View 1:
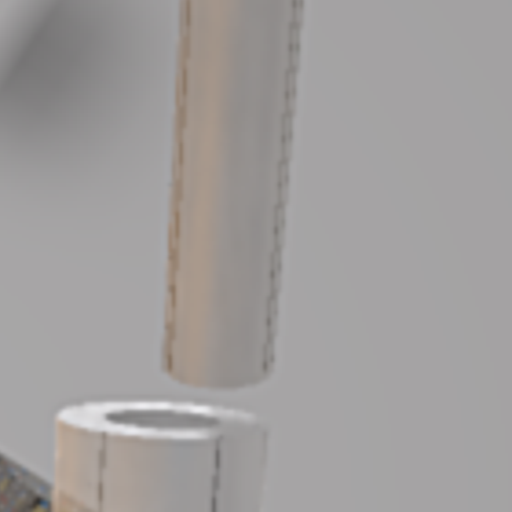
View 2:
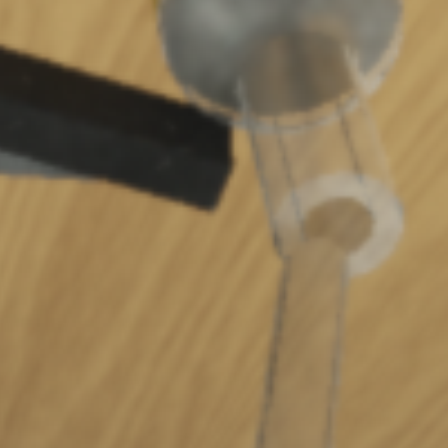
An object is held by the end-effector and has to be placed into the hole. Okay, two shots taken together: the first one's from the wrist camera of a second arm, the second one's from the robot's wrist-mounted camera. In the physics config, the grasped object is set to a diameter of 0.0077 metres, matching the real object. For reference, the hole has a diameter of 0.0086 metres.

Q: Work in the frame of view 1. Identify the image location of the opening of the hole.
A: [162, 419]

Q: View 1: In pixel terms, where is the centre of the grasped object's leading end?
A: [216, 367]

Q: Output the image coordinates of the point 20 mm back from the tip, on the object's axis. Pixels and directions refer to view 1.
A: [235, 91]

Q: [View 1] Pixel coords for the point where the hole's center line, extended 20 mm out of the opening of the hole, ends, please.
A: [180, 142]

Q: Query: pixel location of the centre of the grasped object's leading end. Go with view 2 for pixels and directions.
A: [315, 267]

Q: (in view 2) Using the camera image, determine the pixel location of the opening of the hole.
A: [338, 227]

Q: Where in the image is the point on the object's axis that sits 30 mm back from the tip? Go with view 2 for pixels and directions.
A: [298, 408]

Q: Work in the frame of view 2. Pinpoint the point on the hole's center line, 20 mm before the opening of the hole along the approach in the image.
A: [369, 338]

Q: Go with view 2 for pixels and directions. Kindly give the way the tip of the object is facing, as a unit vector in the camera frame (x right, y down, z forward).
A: [0.02, -0.49, 0.87]

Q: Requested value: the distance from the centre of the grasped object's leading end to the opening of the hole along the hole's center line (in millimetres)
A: 4.2 mm

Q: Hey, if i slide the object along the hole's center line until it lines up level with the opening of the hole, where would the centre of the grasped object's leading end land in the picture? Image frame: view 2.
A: [310, 245]

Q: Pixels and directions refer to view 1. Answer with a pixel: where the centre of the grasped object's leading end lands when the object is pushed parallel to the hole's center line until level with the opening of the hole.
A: [212, 424]

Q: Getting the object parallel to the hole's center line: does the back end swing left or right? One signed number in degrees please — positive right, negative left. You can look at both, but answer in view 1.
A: 1

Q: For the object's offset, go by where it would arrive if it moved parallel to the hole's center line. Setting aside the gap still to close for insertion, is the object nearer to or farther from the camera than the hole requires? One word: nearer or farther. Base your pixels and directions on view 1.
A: nearer

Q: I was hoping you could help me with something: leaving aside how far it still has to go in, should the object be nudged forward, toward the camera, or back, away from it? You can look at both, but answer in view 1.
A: back

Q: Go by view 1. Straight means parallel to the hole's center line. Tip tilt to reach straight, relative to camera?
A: 15° toward the camera.

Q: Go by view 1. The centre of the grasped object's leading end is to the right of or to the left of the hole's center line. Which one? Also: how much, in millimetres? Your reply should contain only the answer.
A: right, 3.6 mm

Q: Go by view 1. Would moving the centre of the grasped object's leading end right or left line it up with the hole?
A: left
